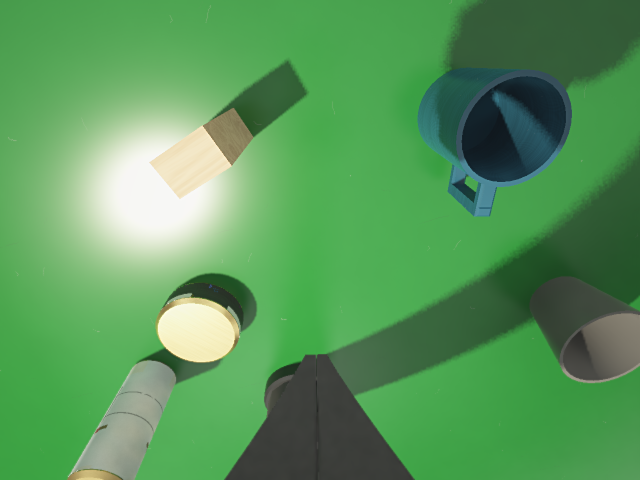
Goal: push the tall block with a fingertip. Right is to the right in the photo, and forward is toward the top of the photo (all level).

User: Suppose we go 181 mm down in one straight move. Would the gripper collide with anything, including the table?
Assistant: No.
